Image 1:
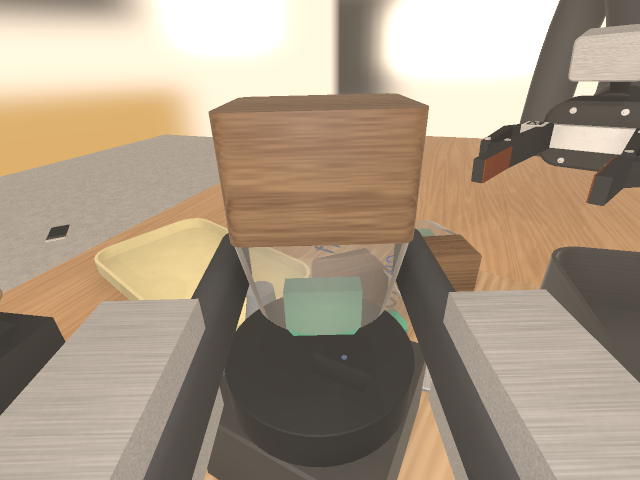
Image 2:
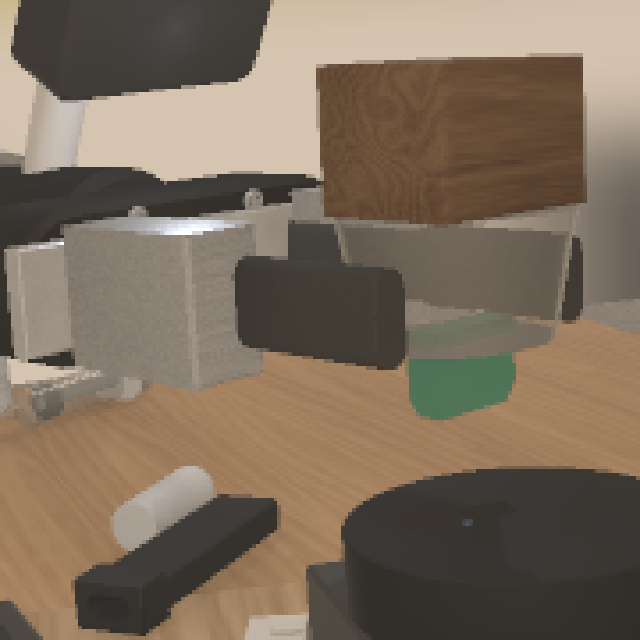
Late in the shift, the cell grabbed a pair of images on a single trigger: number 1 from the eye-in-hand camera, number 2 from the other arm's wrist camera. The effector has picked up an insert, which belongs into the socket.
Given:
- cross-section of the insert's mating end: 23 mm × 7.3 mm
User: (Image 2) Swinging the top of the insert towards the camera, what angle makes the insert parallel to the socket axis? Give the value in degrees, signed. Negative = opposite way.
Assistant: 0

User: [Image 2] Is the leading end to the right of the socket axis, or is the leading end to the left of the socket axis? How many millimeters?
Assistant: 2.3 mm right

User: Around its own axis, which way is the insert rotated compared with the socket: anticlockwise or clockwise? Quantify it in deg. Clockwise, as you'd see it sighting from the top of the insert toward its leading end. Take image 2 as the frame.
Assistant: 29° anticlockwise

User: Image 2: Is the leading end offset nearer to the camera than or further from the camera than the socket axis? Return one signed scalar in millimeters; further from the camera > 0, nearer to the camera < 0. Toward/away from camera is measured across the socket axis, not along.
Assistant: 3.5

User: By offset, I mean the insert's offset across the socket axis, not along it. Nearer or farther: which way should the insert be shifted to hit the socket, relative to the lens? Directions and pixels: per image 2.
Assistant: Nearer
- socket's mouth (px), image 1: (336, 371)
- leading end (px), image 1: (323, 328)
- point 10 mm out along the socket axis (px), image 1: (336, 350)
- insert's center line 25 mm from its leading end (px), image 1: (322, 261)
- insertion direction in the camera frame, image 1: [0.02, 0.88, 0.47]
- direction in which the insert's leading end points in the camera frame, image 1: [0.02, 0.88, 0.47]
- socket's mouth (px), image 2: (456, 514)
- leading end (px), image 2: (463, 408)
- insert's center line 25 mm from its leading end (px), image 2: (459, 282)
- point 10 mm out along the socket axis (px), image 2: (454, 465)
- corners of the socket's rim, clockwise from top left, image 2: (392, 516), (504, 500), (519, 511), (405, 528)
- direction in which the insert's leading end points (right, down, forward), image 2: [0.03, 0.96, 0.28]
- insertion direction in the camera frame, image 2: [0.03, 0.96, 0.28]
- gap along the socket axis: 20.6 mm
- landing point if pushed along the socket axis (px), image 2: (467, 508)
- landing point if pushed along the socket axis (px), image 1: (324, 373)
